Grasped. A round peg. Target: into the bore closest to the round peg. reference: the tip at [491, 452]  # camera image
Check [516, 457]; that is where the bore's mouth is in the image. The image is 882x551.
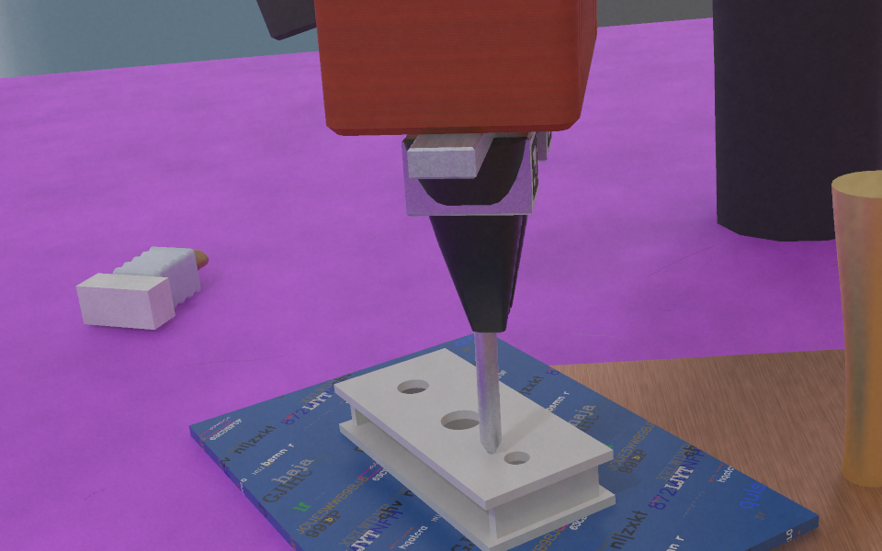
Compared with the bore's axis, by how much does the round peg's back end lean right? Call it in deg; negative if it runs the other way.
2

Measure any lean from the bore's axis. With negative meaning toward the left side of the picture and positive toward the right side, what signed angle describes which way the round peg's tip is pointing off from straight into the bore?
-2°

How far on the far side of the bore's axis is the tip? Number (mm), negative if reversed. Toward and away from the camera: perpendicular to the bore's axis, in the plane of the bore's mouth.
3.5

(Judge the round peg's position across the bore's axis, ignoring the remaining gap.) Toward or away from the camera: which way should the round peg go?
Toward the camera

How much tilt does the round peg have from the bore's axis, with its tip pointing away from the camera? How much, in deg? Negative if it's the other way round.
-3

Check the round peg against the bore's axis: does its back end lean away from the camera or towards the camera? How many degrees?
Away, 3 degrees

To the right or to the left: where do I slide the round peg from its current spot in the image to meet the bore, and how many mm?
To the right, 6.3 mm

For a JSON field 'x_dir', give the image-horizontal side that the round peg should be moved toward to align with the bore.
right

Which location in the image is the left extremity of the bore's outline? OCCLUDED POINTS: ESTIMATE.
[503, 458]

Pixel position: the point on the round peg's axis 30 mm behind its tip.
[485, 342]

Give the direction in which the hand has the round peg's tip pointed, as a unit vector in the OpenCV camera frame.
[0.06, 0.95, 0.30]

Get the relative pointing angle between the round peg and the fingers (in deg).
3 degrees

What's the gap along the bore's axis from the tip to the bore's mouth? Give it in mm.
0.2 mm
